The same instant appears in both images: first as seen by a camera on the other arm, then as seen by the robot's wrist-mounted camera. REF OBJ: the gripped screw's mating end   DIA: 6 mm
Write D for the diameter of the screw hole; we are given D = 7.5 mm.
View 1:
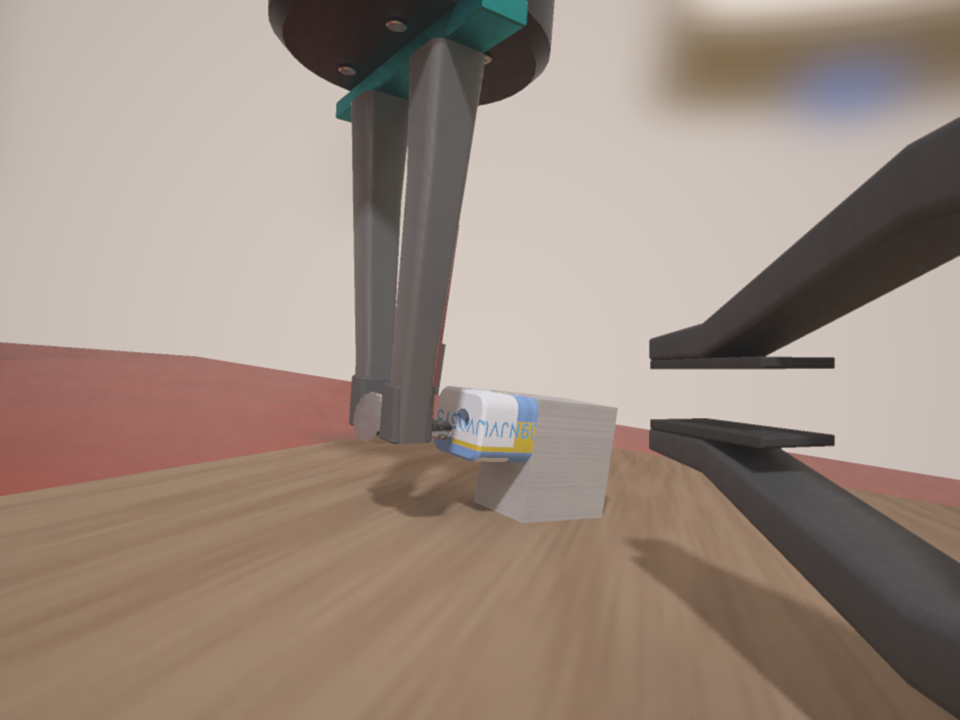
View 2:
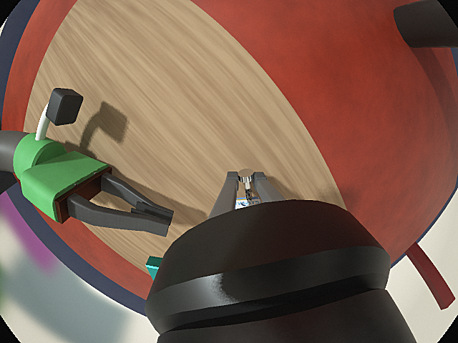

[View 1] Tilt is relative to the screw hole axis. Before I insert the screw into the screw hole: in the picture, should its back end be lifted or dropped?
Dropped
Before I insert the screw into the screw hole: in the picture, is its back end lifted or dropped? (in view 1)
Lifted
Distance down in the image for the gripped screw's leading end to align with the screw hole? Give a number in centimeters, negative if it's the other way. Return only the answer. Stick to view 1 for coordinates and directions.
-0.38
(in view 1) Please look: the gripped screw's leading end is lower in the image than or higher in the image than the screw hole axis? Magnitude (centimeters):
0.38 cm lower
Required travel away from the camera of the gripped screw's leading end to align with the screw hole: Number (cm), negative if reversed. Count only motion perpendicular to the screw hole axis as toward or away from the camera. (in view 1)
-0.55
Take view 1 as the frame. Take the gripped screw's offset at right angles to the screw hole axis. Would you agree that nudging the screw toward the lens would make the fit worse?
No
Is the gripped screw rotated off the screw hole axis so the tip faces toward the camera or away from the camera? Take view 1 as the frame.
Away
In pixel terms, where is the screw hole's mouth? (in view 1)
(462,420)
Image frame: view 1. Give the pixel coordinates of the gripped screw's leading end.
(446,431)
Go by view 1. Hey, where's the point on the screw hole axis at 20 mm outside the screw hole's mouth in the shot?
(407,416)
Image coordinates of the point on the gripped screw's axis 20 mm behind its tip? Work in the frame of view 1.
(396,422)
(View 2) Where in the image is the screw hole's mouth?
(244,203)
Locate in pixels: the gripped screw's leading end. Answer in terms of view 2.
(249,199)
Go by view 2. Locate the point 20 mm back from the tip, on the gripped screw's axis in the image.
(247,182)
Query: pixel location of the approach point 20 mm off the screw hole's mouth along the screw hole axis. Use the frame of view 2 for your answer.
(244,185)
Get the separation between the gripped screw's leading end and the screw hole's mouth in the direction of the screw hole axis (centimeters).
0.19
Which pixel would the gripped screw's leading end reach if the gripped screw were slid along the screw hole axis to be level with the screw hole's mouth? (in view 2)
(249,200)
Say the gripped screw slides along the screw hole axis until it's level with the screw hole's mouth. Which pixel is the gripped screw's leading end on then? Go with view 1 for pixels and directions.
(451,431)
